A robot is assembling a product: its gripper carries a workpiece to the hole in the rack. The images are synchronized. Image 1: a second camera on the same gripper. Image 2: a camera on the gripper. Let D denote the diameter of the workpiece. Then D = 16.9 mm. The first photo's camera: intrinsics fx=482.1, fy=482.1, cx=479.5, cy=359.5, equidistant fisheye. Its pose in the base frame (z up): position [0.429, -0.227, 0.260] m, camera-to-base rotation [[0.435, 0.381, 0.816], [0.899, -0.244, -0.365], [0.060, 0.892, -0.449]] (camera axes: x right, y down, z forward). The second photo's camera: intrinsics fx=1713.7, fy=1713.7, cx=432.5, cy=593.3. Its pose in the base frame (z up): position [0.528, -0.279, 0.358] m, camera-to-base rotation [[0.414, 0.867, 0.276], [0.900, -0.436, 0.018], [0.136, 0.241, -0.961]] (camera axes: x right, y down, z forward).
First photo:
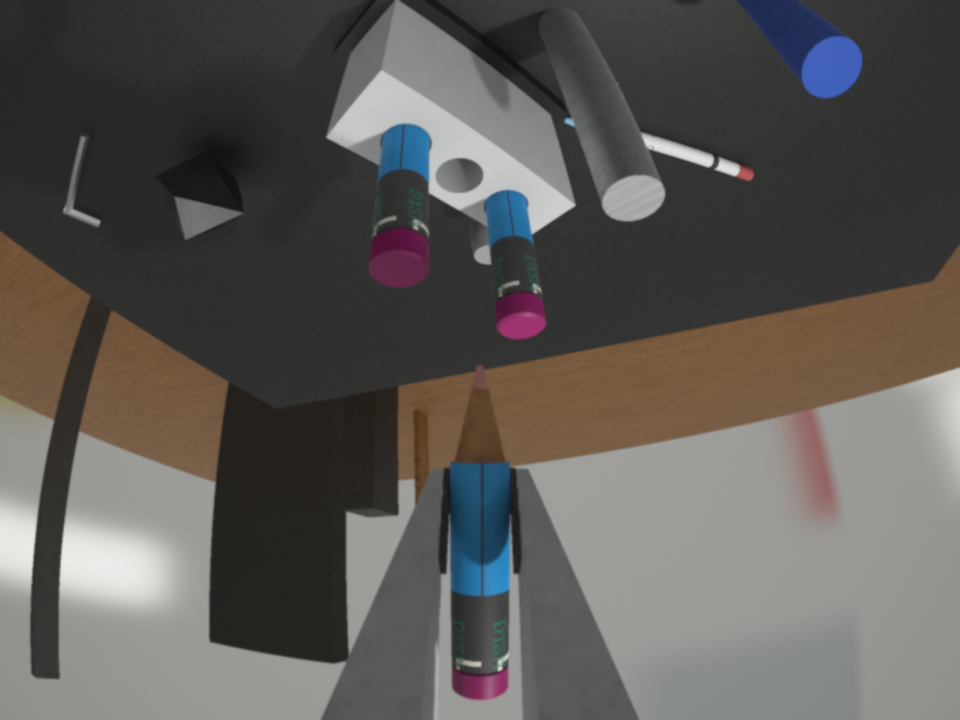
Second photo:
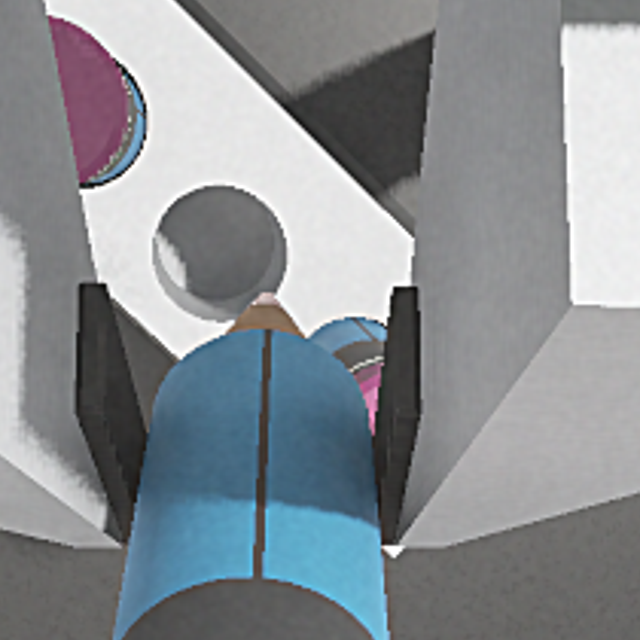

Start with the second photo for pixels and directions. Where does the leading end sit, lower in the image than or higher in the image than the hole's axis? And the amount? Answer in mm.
lower, 0.2 mm
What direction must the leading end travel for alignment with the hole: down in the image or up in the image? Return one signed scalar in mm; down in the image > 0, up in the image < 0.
-0.2
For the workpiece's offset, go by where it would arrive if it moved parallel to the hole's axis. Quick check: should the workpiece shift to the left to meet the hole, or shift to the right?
It should shift to the left.
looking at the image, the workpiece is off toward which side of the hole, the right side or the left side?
the right side
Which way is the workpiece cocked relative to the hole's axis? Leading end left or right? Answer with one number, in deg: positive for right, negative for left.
4
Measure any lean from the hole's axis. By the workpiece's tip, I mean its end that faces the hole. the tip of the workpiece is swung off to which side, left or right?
right
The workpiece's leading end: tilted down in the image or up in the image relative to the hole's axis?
up
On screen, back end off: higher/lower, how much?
Lower, 17°
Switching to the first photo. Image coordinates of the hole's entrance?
(459, 176)
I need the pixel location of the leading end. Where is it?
(480, 365)
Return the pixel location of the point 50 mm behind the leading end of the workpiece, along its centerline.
(480, 540)
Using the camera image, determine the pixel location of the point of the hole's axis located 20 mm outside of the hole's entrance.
(461, 212)
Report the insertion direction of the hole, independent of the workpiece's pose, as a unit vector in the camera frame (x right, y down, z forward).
[-0.06, -0.89, 0.45]
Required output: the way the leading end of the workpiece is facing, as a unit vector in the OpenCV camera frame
[0.00, -0.99, 0.17]
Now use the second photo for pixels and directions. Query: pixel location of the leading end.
(267, 301)
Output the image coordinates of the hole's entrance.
(220, 254)
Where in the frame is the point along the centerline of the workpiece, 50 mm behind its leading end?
(254, 579)
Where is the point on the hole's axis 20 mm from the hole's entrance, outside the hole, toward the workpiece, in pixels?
(222, 262)
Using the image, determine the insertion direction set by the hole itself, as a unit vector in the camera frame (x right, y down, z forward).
[-0.14, -0.24, 0.96]
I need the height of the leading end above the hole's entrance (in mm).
80.4 mm
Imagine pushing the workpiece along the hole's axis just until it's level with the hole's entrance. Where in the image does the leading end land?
(241, 255)
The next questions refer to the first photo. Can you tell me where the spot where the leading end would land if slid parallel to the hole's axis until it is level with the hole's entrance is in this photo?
(467, 176)
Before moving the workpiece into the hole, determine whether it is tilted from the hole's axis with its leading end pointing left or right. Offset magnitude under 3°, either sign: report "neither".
right
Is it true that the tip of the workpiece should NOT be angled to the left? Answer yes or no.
no
